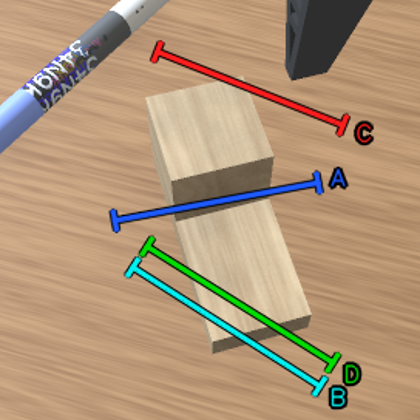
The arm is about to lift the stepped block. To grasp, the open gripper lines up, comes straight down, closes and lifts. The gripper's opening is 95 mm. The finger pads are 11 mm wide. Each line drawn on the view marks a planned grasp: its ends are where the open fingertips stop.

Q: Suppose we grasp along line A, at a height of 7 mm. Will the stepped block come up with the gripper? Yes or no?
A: Yes
